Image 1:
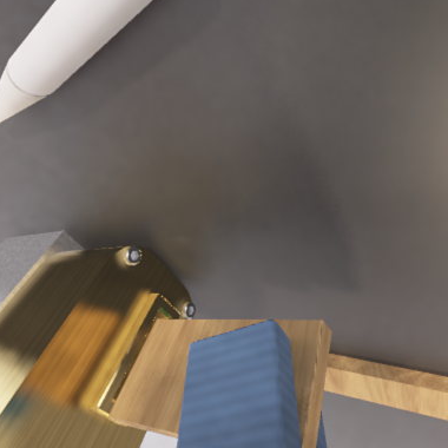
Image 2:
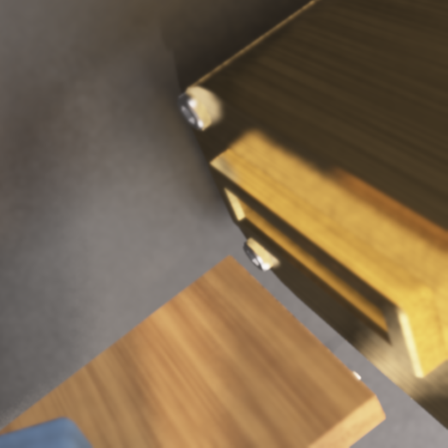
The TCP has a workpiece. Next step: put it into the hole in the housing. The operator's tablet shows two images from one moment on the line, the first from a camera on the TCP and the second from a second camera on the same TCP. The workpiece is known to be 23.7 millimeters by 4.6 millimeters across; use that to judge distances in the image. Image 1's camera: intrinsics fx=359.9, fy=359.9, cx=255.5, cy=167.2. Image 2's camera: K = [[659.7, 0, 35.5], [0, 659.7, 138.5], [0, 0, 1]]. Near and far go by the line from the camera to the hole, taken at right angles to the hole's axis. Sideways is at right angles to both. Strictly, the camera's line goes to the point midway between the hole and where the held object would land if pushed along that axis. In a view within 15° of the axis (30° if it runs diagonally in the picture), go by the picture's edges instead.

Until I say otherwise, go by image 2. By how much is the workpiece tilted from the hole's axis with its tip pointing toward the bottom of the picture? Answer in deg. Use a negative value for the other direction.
-1
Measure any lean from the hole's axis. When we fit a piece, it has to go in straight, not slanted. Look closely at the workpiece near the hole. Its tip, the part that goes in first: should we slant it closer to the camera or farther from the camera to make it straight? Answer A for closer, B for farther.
B
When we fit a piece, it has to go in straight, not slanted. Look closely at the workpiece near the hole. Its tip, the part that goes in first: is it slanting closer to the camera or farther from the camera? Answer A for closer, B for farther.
A
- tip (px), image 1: (140, 367)
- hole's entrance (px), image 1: (145, 355)
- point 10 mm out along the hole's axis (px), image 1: (170, 359)
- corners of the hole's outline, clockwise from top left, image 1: (160, 310), (170, 318), (126, 406), (114, 399)
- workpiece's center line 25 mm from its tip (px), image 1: (212, 376)
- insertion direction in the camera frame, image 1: [-0.84, 0.16, 0.52]
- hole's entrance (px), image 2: (298, 258)
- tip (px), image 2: (299, 325)
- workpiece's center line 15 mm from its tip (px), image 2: (192, 408)
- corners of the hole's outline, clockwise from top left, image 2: (229, 194), (377, 310), (386, 339), (240, 219)
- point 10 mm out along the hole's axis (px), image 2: (228, 309)
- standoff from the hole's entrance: 4.8 mm
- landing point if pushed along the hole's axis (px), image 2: (333, 300)
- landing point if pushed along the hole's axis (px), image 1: (127, 365)
